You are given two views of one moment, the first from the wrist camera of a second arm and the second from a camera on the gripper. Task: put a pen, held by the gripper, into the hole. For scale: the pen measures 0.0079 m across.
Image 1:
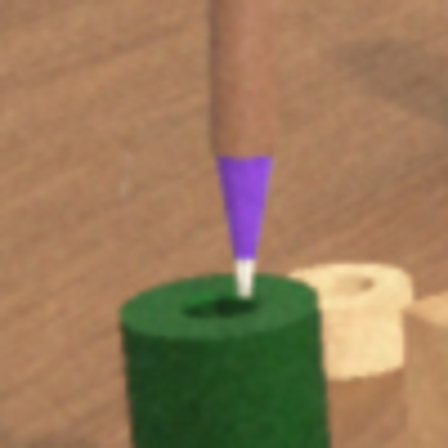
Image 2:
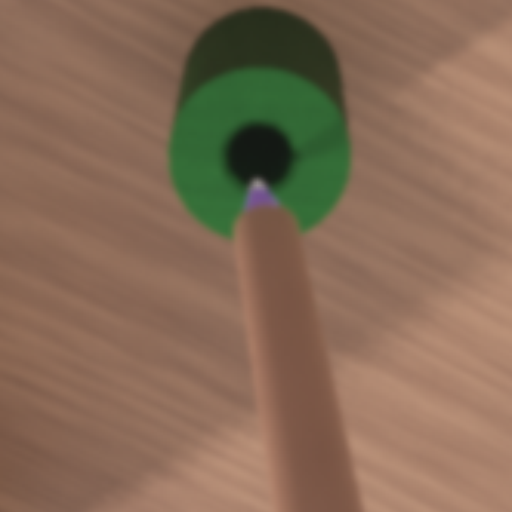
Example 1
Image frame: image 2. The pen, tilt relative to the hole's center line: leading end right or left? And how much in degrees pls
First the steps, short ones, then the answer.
Leading end at (257, 183)
50 mm back along its center line: (288, 353)
If it were straight, that would be at (251, 324)
The difference has a component of 38.5 px right
At about 9.65 px/mm, that's 38.5 / 9.65 = 4.0 mm
Its tail end leans asin(4.0 / 50) = 5° that way, so its leading end points left
Answer: Left, 5°

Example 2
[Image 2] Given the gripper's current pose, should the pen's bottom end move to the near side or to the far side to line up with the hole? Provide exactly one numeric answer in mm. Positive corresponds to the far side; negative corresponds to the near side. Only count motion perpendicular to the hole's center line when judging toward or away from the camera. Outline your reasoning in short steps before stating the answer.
Image 2: leading end at (257, 183), hole at (259, 157)
Image 1: leading end at (244, 294), hole at (219, 304)
Let g be the gap along the axis, d the offset away from image 2's camera, and s the offset to the right in image 2
s ≈ -0.3 mm
In image 2 it looks 3.3 mm out along the axis: 0.28 g + 0.96 d = 3.3
In image 1 it looks 0.9 mm out along the axis: 0.95 g - 0.04 d + 0.31 s = 0.9
Solving: g = 1.2 mm, d = 3.1 mm
Answer: -3.1

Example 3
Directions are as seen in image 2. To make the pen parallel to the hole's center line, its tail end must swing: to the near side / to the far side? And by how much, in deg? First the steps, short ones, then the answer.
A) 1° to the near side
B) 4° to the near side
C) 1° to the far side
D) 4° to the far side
If it were straight, the pen would be seen about 17° from end-on
It's seen about 21° from end-on
Its tail end leans 21 - 17 = 4° to the far side, so its leading end points to the near side
Answer: B

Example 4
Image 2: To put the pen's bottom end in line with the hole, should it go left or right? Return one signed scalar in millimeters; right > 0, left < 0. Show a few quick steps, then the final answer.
Leading end at (257, 183), hole at (259, 157)
Gap along the axis ≈ 1.2 mm
Pushed straight in, it lands at (257, 180)
Its miss has a component of 2.0 px left
Scale that way ≈ 7.78 px/mm
Offset = 2.0 / 7.78 = 0.3 mm
Answer: 0.3
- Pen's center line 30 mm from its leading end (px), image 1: (243, 42)
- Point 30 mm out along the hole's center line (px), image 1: (198, 57)
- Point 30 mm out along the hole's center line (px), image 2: (257, 231)
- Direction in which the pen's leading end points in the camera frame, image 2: [-0.13, -0.40, 0.91]
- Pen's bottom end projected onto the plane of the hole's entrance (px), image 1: (245, 304)
